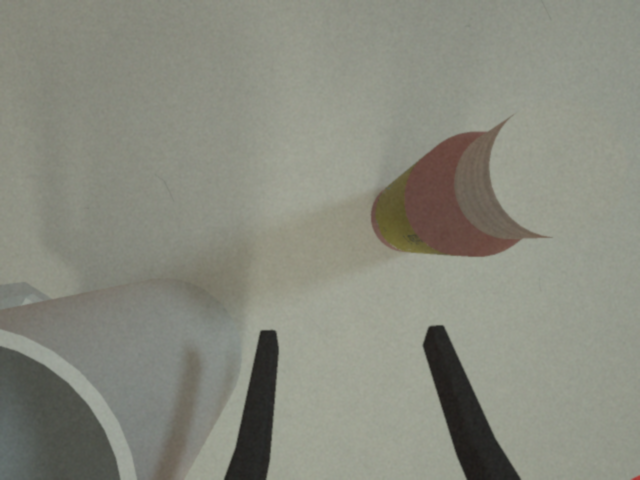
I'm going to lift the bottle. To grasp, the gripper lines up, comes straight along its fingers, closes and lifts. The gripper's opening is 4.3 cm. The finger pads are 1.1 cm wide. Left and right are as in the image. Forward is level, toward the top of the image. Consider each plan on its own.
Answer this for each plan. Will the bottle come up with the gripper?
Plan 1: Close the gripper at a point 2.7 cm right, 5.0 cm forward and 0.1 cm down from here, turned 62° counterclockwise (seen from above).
Yes.
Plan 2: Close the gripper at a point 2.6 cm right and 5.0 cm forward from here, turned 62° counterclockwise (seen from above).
Yes.
